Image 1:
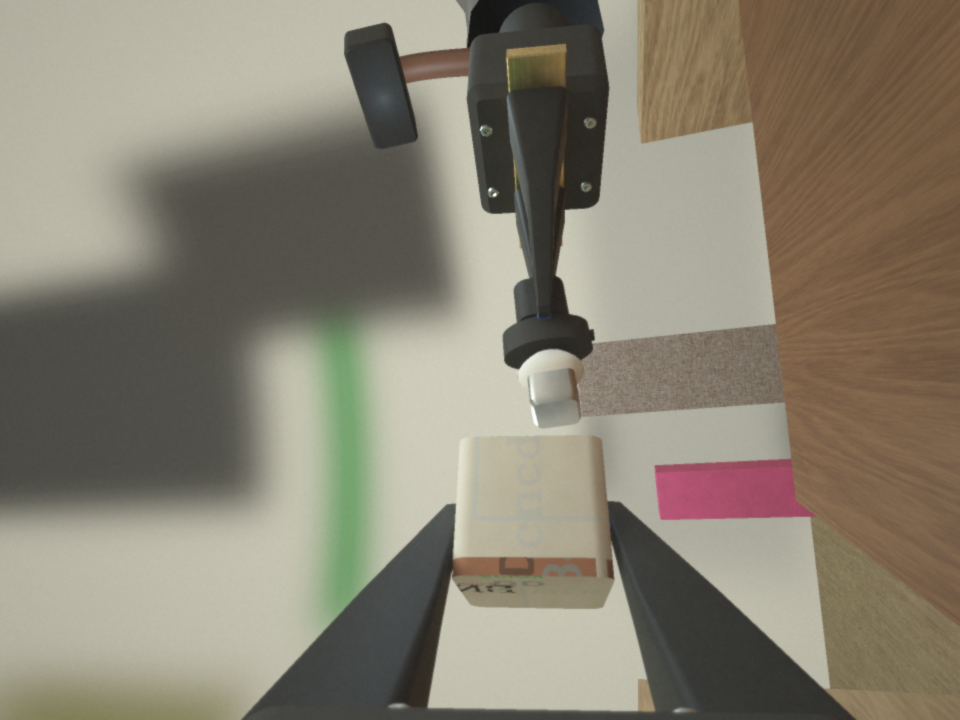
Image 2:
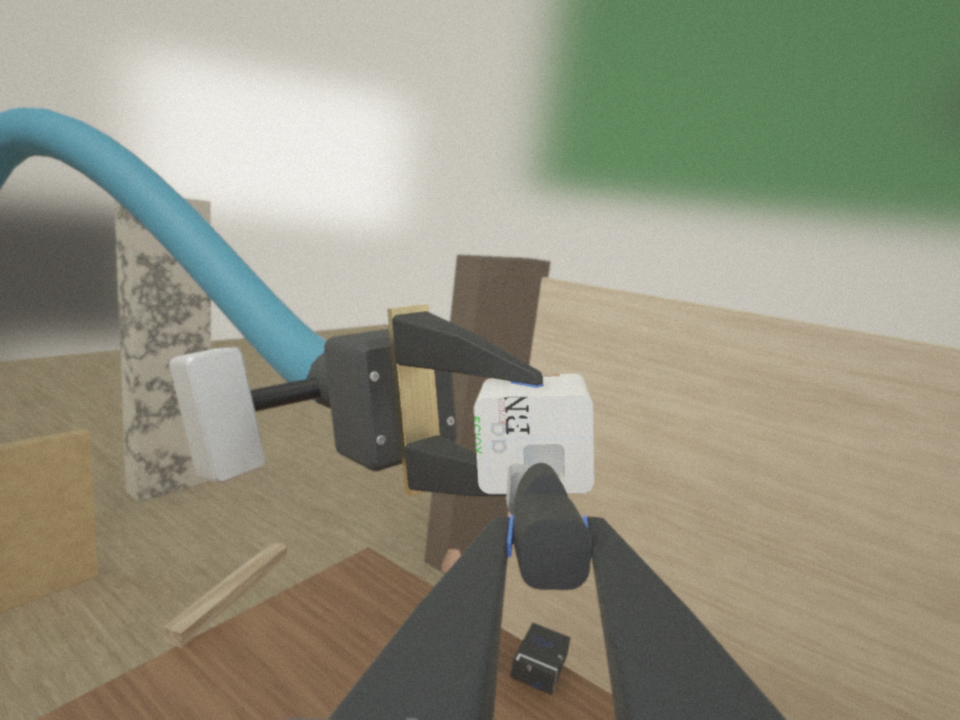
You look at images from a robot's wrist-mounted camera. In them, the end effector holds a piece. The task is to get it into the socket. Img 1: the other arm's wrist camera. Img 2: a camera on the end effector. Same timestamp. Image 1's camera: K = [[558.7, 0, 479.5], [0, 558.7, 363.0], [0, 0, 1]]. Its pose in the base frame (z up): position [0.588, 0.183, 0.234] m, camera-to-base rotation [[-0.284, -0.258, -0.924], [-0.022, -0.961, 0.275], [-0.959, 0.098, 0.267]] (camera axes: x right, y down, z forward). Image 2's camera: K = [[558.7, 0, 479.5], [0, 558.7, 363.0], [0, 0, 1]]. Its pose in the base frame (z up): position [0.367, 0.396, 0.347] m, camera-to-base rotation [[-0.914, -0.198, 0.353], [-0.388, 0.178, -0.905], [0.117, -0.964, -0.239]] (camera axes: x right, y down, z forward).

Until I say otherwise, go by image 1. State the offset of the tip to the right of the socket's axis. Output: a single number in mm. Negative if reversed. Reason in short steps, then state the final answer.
Tip at [556, 414], socket at [556, 471]
Gap along the axis ≈ 16.5 mm
Pushed straight in, it lands at [559, 463]
Its miss has a component of 3.4 px to the right
Scale that way ≈ 3.32 px/mm
Offset = 3.4 / 3.32 = 1.0 mm
=> 1.0

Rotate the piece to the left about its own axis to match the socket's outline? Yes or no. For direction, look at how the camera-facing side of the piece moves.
No

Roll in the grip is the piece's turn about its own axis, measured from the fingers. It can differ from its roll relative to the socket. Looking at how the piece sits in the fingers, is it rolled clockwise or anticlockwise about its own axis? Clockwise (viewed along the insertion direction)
Clockwise

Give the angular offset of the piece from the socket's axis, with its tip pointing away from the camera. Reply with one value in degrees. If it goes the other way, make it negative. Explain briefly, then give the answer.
Tip at [556, 414]
30 mm back along its center line: [546, 345]
If it were straight, that would be at [553, 336]
The difference has a component of 7.5 px further from the camera
At about 1.64 px/mm, that's 7.5 / 1.64 = 4.6 mm
Its rear end leans asin(4.6 / 30) = 9° that way, so its tip points nearer to the camera
=> -9

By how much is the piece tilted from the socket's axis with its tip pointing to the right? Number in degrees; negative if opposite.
5

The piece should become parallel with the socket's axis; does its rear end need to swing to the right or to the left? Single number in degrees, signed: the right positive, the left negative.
5

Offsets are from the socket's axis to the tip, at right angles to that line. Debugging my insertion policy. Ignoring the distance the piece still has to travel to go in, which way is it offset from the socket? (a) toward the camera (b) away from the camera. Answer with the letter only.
a

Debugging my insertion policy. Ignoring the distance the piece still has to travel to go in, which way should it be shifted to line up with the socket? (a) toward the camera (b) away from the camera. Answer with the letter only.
b
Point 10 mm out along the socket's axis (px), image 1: [554, 441]
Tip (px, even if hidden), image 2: [527, 483]
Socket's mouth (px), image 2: [544, 463]
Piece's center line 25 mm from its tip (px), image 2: [538, 509]
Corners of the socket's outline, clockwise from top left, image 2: [523, 444], [564, 443], [565, 482], [524, 482]
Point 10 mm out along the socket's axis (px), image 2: [544, 473]
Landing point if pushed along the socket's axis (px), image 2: [528, 465]

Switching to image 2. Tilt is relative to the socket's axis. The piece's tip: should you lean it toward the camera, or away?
toward

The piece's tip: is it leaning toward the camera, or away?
away

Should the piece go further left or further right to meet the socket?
right
